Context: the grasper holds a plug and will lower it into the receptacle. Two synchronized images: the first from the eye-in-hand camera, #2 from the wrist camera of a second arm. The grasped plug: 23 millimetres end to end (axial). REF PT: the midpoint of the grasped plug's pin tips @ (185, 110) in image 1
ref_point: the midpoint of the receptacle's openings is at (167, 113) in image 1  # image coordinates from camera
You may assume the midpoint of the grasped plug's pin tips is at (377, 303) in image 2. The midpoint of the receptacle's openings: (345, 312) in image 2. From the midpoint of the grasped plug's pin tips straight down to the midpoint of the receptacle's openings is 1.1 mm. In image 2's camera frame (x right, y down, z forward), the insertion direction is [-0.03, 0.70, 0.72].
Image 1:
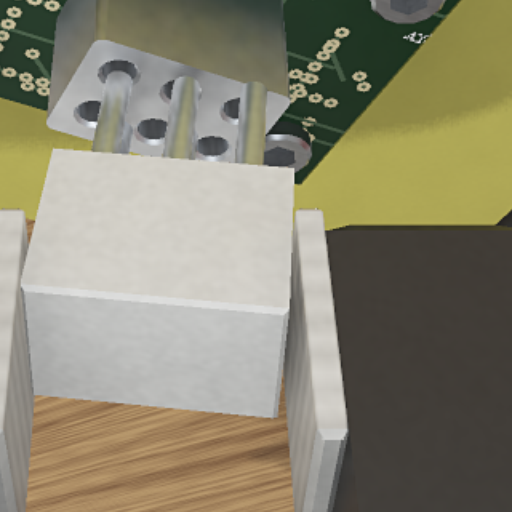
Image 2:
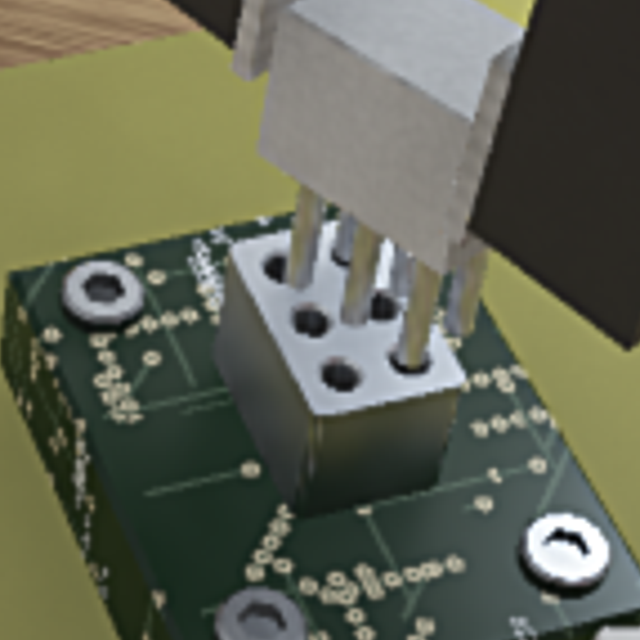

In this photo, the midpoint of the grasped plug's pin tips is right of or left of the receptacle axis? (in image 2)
Right
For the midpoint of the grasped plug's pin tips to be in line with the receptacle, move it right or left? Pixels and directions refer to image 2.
Left
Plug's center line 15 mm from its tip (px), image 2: (412, 127)
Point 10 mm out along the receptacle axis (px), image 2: (366, 212)
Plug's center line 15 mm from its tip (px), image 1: (165, 263)
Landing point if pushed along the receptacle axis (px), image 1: (185, 100)
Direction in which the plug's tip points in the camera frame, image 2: [-0.06, 0.79, 0.61]
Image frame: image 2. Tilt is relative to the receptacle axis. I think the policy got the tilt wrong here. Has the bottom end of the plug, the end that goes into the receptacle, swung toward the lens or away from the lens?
toward
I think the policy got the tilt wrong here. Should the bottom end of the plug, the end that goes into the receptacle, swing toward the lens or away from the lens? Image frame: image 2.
away
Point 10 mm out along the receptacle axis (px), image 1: (165, 219)
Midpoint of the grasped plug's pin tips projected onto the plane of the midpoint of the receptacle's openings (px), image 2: (375, 313)
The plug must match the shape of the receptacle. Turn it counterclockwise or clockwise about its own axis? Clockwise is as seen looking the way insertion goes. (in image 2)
Clockwise
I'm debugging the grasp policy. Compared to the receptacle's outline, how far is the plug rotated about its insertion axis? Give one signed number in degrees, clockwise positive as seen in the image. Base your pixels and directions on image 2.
-24°
